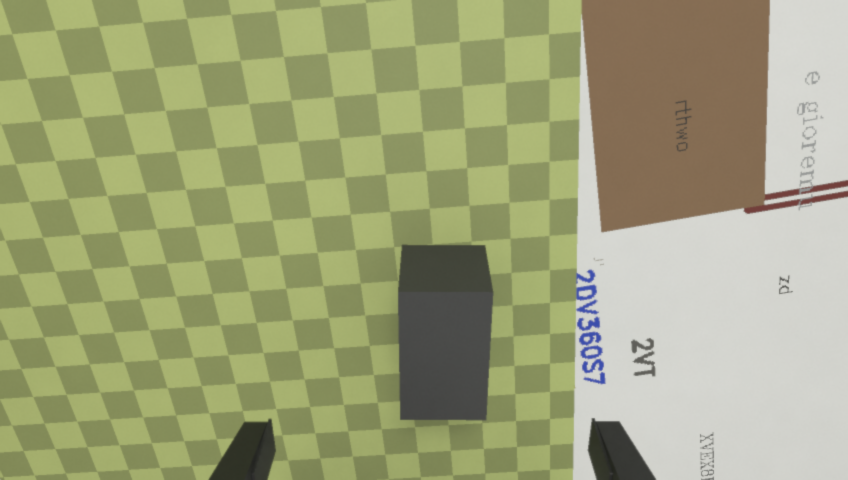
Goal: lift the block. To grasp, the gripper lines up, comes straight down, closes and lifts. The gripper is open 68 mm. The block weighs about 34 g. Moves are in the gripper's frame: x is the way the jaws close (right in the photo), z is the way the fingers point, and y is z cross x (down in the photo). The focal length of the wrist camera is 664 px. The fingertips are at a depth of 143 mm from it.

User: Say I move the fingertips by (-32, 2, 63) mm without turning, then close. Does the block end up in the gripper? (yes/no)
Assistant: no

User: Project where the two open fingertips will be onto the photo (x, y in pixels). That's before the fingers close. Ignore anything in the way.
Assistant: (213, 294) and (438, 294)

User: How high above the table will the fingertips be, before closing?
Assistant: 19 mm
